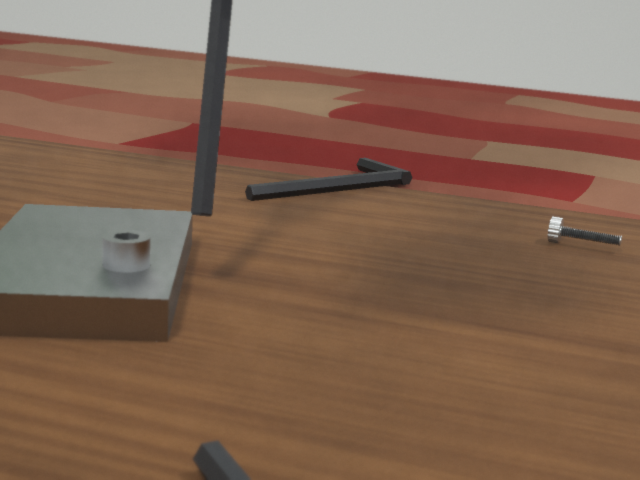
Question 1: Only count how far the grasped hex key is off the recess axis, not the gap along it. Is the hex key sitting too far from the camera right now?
Yes

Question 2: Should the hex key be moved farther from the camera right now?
No

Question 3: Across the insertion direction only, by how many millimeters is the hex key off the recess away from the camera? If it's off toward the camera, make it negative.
+8.2 mm

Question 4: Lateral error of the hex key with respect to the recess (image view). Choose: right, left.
Right

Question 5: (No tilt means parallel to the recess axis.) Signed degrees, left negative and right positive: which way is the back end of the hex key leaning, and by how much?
+5°

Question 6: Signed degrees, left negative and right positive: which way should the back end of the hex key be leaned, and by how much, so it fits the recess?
-5°

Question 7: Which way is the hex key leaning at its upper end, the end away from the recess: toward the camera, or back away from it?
Back away from it

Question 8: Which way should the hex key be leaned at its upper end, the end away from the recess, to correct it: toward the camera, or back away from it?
Toward the camera

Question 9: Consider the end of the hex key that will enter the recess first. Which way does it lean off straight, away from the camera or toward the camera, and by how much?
Toward the camera, 20°
